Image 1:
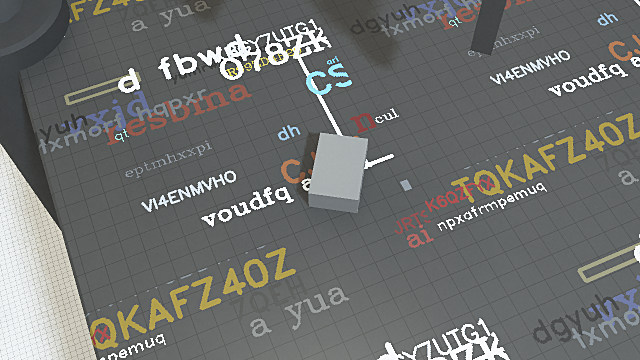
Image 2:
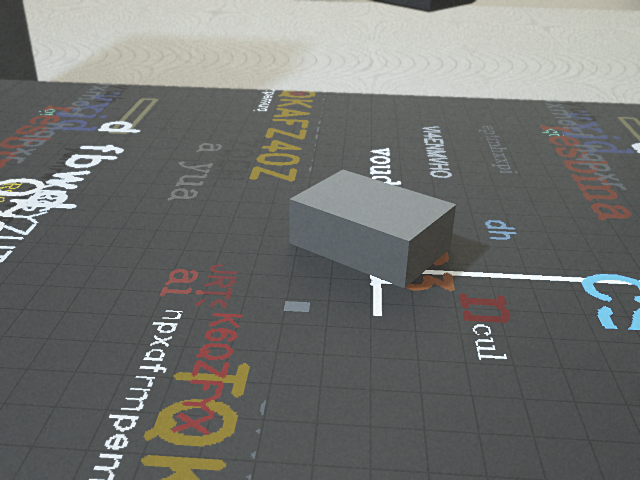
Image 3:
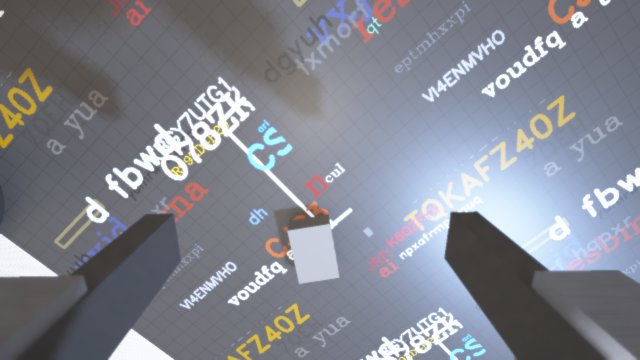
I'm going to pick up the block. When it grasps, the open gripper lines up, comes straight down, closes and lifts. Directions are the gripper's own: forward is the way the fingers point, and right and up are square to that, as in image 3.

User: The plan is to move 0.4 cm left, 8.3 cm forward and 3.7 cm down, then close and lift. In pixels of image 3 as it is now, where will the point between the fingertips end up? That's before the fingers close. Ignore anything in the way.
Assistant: (308, 226)

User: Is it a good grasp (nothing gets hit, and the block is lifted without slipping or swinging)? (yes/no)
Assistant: yes
